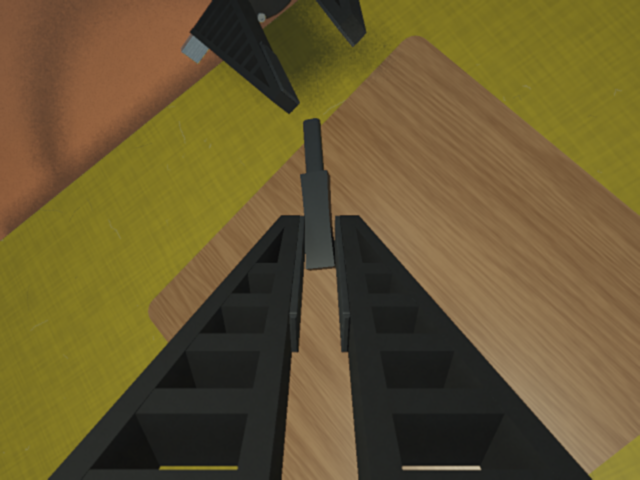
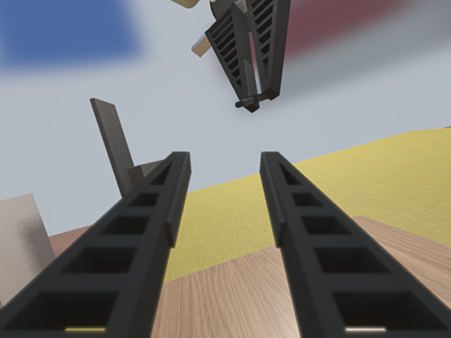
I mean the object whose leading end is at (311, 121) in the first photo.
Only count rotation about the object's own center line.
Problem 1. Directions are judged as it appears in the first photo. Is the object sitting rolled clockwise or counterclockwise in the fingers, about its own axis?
counterclockwise

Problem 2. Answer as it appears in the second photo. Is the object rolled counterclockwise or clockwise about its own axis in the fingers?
clockwise

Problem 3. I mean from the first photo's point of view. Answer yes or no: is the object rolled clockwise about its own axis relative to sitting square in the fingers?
no

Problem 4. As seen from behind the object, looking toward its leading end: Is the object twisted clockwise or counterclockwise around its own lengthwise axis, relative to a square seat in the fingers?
counterclockwise
